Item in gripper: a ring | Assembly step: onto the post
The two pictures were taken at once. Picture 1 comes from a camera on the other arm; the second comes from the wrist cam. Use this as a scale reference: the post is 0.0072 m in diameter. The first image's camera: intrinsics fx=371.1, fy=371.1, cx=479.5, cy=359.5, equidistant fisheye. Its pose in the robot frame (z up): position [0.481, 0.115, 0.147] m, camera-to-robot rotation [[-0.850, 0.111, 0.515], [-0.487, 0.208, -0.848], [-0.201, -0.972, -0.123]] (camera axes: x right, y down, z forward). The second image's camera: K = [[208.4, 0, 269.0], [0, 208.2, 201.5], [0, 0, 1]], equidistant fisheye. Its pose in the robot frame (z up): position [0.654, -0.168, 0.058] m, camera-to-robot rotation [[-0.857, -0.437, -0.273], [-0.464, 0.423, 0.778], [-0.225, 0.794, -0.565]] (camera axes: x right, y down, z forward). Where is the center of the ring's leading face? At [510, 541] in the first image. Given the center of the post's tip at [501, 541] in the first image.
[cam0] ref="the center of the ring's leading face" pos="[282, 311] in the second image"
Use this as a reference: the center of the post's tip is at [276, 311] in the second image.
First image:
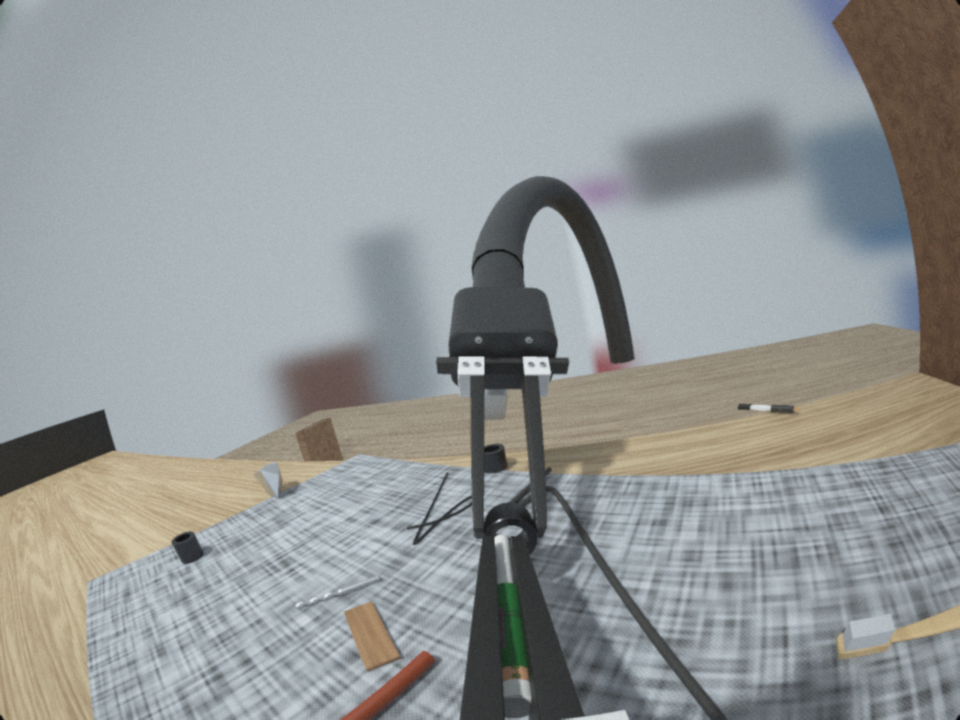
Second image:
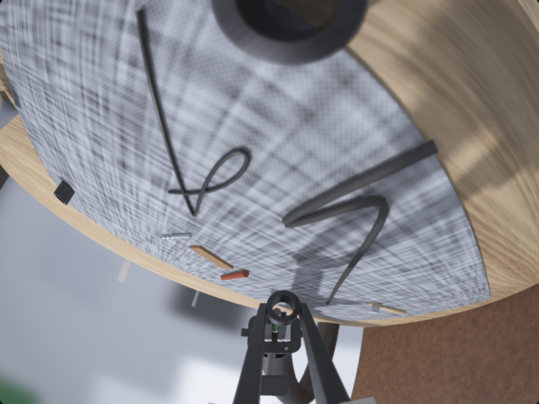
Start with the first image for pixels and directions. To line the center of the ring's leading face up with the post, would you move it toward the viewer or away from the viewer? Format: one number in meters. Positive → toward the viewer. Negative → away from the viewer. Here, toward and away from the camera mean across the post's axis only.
0.001

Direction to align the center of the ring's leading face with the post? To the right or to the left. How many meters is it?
0.004 m left

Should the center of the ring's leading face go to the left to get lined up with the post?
Yes

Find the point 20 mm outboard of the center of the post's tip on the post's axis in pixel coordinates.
[499, 524]

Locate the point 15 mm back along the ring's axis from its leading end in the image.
[508, 528]

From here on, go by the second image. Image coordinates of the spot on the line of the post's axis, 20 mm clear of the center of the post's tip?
[277, 306]

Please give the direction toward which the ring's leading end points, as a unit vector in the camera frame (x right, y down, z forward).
[0.01, 0.68, 0.73]

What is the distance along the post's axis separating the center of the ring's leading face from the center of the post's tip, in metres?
0.000

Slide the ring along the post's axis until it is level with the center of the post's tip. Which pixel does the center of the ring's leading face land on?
[282, 311]

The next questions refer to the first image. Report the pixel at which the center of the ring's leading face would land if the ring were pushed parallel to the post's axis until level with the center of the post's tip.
[510, 541]

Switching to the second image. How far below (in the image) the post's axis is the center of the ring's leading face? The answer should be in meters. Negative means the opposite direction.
0.000

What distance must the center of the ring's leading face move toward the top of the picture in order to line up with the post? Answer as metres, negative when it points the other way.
0.000
